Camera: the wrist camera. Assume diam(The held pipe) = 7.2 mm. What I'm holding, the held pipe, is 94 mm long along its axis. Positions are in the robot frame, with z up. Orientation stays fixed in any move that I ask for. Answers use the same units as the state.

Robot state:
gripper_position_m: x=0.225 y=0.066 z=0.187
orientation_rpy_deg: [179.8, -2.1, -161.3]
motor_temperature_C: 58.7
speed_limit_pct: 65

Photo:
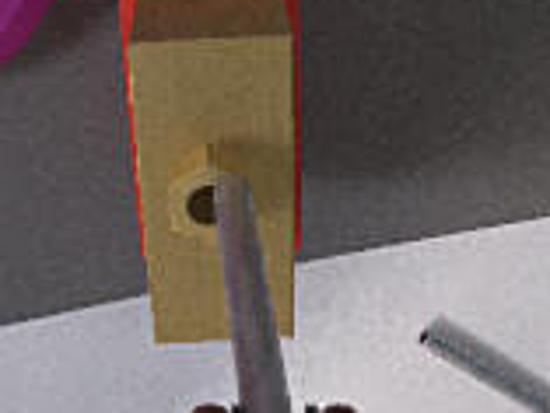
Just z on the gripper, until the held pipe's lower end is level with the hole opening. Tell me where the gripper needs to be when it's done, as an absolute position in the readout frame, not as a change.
x=0.225 y=0.066 z=0.185

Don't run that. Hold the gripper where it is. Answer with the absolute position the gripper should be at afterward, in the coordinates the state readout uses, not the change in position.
x=0.225 y=0.066 z=0.187

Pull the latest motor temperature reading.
58.7 C
